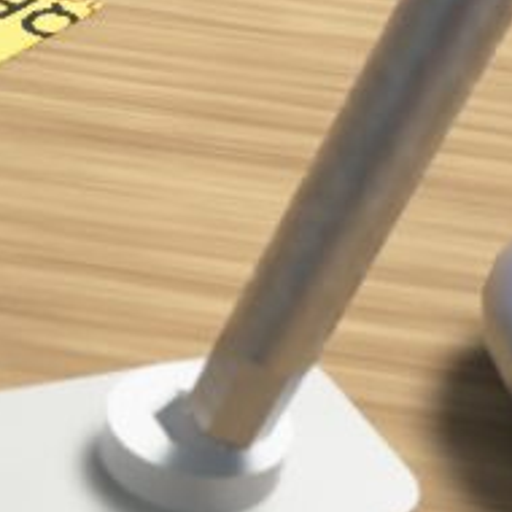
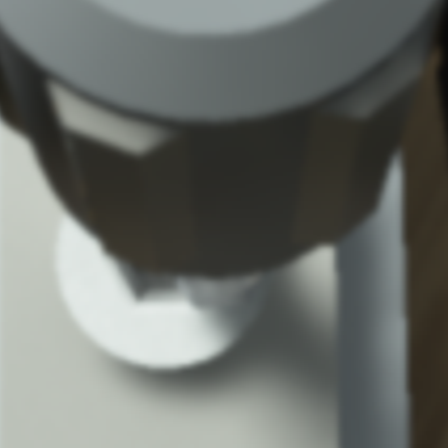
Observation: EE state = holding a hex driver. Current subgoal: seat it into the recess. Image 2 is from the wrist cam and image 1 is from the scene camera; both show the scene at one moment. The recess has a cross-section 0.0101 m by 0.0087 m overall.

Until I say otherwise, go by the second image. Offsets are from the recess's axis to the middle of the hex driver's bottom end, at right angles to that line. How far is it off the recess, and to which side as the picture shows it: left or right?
4.7 mm to the right
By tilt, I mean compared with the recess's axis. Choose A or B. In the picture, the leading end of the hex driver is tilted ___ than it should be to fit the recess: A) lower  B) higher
A
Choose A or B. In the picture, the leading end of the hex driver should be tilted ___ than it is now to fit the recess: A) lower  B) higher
B
